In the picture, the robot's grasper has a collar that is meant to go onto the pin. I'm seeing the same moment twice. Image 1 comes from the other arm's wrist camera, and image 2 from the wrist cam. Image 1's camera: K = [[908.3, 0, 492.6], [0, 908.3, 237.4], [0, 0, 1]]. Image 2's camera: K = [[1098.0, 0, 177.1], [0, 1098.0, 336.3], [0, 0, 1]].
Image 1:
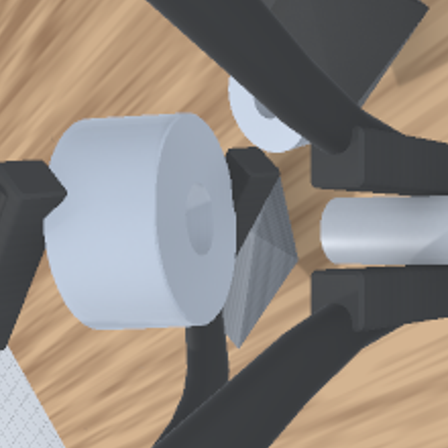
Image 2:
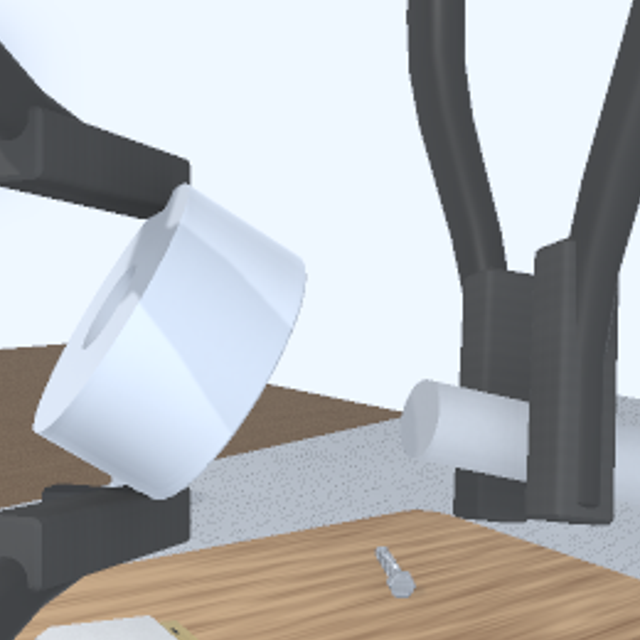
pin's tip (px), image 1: [338, 230]
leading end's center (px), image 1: [200, 219]
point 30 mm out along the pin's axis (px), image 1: [170, 231]
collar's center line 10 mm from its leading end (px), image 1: [136, 222]
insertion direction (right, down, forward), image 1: [0.93, 0.00, -0.37]
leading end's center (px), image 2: [223, 376]
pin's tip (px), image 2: [419, 418]
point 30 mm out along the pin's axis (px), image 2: [177, 366]
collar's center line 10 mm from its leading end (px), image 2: [150, 331]
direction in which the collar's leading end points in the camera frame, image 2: [0.83, 0.51, 0.21]
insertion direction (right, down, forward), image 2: [0.95, 0.21, 0.23]
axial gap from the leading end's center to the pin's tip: 23.9 mm
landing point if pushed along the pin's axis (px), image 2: [412, 417]
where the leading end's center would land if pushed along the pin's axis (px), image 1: [337, 218]

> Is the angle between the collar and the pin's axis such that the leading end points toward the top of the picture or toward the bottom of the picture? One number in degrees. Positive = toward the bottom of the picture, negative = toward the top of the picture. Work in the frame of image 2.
18

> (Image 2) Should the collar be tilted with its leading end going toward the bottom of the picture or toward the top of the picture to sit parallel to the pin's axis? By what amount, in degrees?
18° up

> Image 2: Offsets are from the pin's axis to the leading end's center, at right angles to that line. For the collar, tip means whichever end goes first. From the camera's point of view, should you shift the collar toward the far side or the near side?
The near side

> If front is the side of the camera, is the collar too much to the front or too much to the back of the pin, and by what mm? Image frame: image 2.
Too much to the back, 1.8 mm.

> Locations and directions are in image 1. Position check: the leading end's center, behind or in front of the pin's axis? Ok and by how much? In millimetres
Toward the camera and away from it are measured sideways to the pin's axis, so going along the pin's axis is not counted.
0.3 mm in front
